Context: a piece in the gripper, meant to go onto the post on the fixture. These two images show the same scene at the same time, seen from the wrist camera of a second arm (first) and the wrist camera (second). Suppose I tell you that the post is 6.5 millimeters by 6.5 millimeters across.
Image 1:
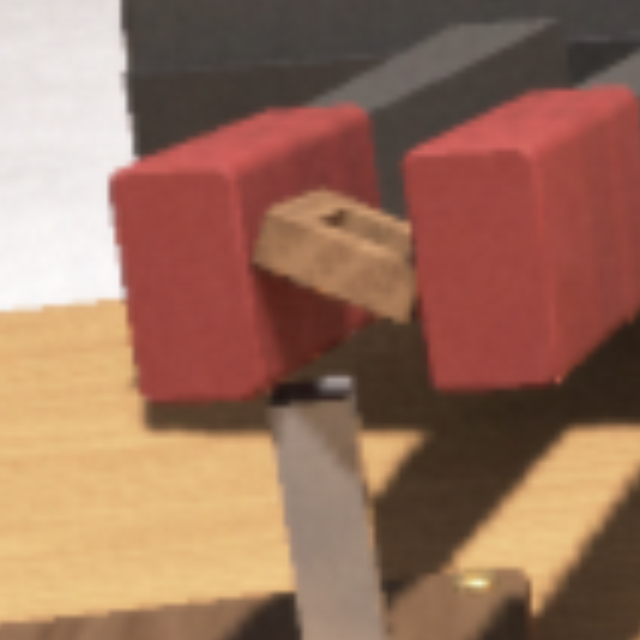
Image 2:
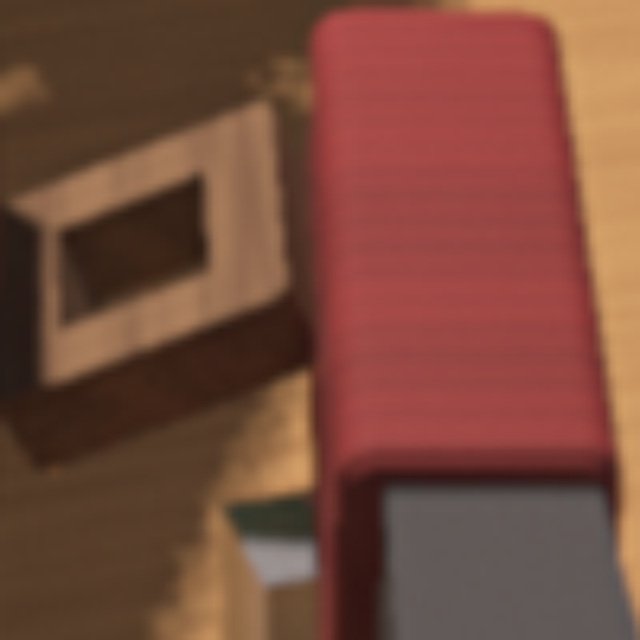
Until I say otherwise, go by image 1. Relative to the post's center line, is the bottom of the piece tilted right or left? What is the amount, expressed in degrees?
25° left
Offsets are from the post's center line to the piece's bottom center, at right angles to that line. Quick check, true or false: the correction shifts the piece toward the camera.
False
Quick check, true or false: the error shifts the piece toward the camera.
True
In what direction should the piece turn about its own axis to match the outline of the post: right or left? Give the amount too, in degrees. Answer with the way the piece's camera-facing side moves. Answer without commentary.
17° right
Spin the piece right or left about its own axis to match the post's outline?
right
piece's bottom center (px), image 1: (354, 281)
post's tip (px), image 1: (310, 391)
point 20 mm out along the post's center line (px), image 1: (276, 153)
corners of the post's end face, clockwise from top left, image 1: (273, 384), (351, 375), (348, 398), (267, 407)
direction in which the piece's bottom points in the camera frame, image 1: [-0.34, 0.90, 0.27]
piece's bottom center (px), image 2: (176, 324)
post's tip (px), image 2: (312, 530)
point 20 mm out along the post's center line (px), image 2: (308, 126)
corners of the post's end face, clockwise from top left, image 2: (217, 504), (358, 477), (408, 556), (264, 585)
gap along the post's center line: 9.7 mm
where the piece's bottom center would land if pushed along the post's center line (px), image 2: (181, 513)
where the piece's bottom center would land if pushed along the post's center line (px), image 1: (370, 396)
